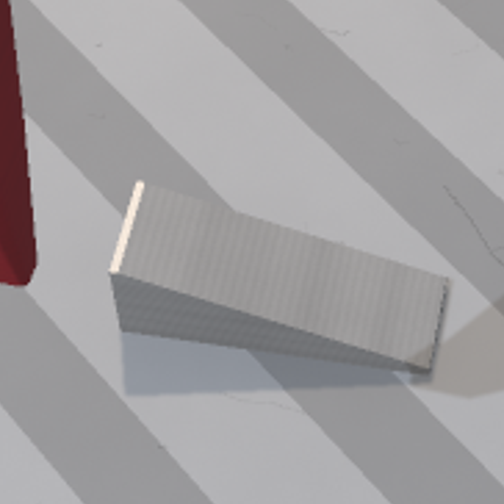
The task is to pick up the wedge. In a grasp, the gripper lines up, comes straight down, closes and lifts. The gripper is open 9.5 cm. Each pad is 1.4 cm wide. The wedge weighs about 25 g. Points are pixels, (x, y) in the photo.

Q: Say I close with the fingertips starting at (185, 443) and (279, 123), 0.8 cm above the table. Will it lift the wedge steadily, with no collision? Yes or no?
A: Yes
